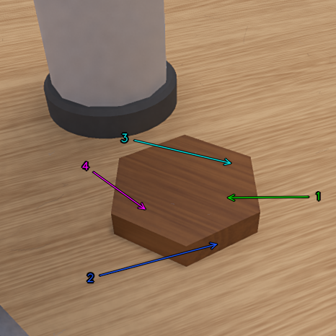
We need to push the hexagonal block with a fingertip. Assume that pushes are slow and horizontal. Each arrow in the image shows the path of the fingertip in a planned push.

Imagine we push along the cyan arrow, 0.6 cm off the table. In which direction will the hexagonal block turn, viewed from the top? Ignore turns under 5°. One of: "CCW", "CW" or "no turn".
CW
